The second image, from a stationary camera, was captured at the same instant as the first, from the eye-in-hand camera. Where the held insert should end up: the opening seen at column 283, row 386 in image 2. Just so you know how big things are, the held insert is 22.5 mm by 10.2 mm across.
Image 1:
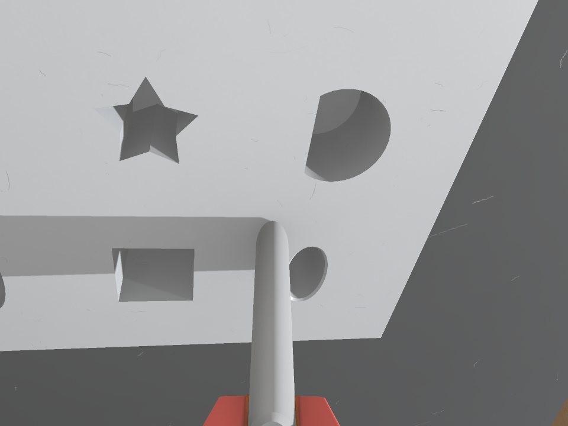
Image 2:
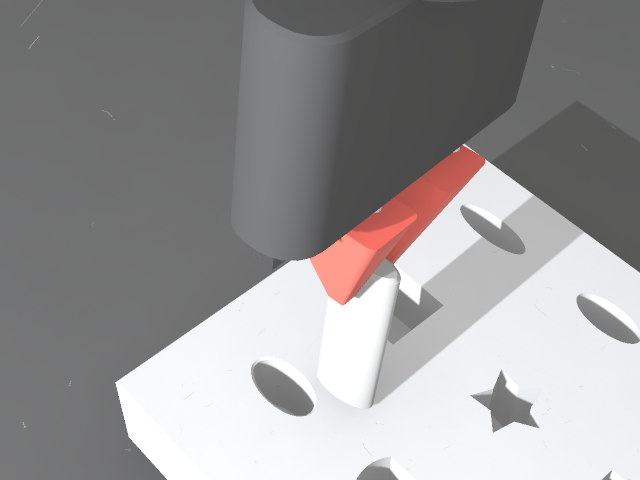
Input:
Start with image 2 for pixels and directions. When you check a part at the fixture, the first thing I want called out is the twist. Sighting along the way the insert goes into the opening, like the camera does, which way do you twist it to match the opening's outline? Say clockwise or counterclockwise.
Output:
clockwise
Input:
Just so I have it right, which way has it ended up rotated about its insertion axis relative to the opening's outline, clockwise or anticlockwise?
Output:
Anticlockwise
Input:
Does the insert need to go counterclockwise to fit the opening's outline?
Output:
No
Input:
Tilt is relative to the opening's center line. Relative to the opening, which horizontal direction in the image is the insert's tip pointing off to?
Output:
Left
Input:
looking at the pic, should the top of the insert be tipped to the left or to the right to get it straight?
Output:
left
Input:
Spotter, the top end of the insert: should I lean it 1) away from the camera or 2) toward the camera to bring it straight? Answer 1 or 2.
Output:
2
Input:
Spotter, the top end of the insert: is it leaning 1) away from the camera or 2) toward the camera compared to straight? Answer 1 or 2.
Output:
1
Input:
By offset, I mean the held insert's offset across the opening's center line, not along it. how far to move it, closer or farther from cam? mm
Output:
farther, 1.6 mm
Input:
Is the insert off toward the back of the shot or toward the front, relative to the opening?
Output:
Toward the front
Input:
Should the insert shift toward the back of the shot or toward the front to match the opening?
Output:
Toward the back
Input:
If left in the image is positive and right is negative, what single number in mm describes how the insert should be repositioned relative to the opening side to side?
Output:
+19.6 mm
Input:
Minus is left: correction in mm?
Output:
-19.6 mm
